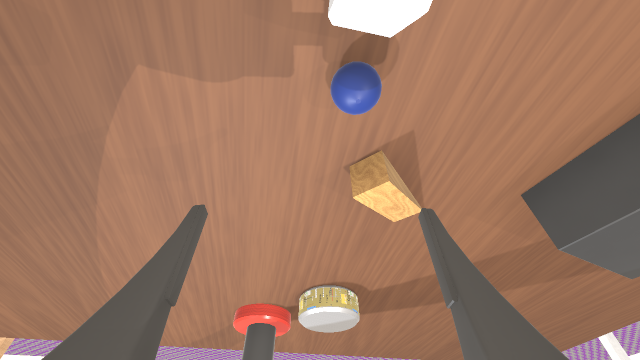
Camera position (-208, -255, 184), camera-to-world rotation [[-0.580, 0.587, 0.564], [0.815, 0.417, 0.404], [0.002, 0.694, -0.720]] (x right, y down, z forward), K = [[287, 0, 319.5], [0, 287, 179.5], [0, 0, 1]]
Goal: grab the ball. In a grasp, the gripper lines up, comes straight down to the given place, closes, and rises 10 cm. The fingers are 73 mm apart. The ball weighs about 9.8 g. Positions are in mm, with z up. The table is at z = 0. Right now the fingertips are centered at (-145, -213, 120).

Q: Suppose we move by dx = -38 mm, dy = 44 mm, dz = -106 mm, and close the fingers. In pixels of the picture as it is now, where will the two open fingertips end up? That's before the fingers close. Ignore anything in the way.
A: (351, 66) and (473, 69)

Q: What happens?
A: A finger hits the ball on the way in.

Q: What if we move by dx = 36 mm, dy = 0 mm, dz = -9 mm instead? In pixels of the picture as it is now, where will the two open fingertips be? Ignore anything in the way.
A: (183, 236) and (351, 238)

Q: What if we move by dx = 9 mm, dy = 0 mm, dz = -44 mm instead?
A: (226, 147) and (382, 150)

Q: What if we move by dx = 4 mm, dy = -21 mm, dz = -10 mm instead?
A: (151, 170) and (363, 174)

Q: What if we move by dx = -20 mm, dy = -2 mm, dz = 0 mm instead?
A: (224, 171) and (465, 176)

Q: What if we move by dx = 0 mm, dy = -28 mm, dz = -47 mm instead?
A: (172, 96) and (346, 100)

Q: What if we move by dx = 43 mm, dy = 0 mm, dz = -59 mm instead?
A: (209, 169) and (336, 171)

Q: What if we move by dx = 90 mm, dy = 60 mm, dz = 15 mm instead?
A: (246, 354) and (375, 354)

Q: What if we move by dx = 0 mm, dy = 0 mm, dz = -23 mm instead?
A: (223, 163) and (405, 167)
